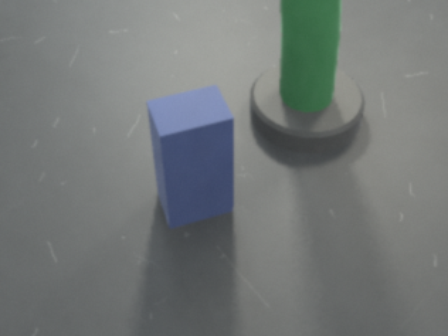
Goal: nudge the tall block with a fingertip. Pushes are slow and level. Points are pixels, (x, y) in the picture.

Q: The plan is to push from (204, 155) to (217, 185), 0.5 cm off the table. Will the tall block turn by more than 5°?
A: Yes
